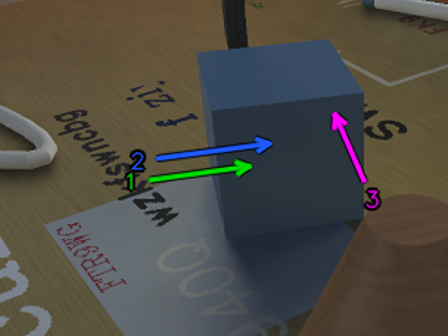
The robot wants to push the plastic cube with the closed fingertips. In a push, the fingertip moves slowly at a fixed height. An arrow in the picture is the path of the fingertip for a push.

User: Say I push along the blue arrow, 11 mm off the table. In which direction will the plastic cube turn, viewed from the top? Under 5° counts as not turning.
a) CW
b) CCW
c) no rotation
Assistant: a
